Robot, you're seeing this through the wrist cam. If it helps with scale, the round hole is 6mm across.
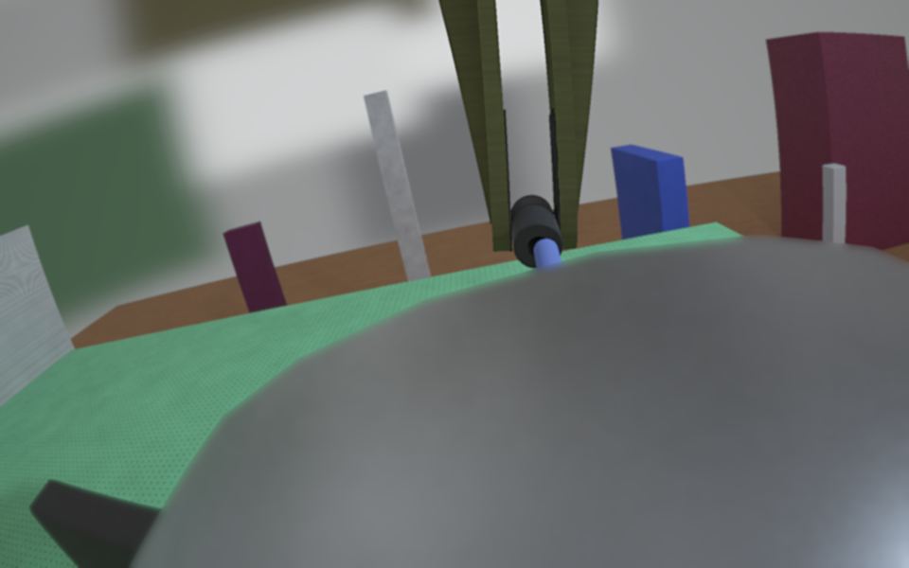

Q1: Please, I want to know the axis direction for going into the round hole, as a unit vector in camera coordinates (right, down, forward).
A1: [0.07, -0.46, 0.89]

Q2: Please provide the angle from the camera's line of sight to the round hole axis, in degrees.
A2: 23.5°

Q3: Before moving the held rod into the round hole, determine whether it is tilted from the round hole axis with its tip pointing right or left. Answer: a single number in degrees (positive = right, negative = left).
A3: 0.0

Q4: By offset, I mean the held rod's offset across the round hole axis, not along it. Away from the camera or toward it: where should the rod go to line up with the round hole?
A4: Away from it

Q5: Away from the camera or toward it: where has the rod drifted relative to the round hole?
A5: Toward it

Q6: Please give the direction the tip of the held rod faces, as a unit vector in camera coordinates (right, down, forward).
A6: [0.07, -0.46, 0.89]

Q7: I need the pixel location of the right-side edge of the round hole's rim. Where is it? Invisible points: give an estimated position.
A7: (549, 244)

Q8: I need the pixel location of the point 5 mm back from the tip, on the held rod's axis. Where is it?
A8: (547, 258)

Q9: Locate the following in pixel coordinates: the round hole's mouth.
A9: (538, 246)

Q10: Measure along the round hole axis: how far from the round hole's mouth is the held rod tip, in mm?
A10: 11.6 mm
